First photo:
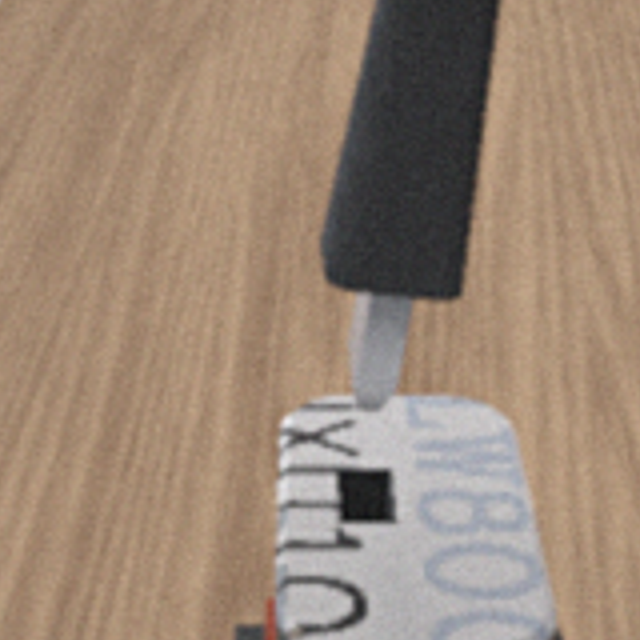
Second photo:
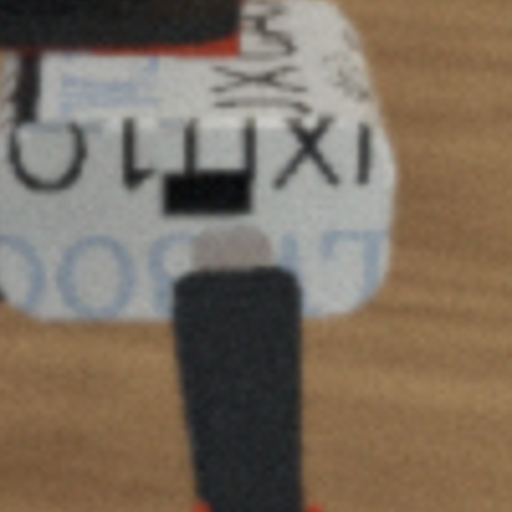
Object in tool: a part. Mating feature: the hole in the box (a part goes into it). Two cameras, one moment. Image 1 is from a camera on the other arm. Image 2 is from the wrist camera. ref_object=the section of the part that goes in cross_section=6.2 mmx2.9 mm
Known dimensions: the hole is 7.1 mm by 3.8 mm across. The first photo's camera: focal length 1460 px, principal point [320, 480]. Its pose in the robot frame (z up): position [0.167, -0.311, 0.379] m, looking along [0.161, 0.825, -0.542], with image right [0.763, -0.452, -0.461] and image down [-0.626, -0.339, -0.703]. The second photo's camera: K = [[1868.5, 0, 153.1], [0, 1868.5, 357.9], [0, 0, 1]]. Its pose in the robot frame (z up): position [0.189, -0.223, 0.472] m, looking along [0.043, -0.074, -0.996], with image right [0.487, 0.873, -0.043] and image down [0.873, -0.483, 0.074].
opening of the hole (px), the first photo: [365, 494]
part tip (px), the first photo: [365, 398]
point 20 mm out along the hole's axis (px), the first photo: [375, 246]
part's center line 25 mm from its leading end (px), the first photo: [428, 57]
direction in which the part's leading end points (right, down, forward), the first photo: [-0.14, 0.82, 0.55]
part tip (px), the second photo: [229, 235]
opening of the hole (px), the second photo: [208, 193]
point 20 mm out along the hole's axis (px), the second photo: [221, 320]
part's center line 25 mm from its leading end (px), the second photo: [247, 450]
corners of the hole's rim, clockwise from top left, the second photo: [165, 173], [251, 172], [250, 213], [165, 214]
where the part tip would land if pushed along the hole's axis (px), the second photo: [224, 191]
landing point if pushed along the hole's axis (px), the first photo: [362, 484]
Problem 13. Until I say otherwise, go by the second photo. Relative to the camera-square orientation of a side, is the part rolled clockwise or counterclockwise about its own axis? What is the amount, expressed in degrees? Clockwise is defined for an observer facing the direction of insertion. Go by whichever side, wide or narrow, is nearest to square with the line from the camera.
clockwise, 3°
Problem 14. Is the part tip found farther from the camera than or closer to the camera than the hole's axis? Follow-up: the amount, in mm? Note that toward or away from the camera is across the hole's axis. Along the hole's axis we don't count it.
0.0 mm
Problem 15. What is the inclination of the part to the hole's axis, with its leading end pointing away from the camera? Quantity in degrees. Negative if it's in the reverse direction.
-7
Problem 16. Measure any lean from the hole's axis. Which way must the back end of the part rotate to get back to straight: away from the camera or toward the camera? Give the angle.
Toward the camera, 7°
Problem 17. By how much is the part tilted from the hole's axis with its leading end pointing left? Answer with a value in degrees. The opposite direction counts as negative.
-1
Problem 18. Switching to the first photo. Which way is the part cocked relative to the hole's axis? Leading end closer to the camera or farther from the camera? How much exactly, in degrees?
0°
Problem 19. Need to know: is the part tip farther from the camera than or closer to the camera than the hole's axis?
farther
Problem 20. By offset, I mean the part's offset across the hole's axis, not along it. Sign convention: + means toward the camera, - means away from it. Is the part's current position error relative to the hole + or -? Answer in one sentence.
The error is -.
